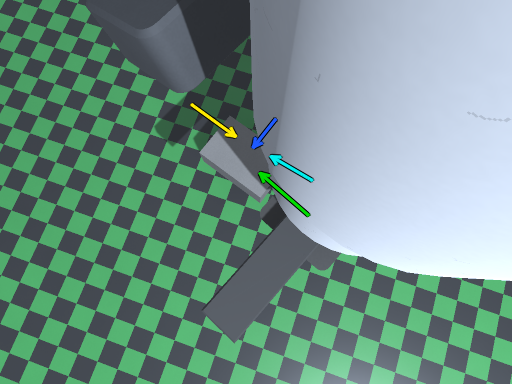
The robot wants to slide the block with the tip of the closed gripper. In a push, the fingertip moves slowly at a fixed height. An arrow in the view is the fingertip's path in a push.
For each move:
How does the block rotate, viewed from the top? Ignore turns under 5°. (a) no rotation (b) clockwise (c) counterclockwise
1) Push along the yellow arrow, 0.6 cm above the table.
b
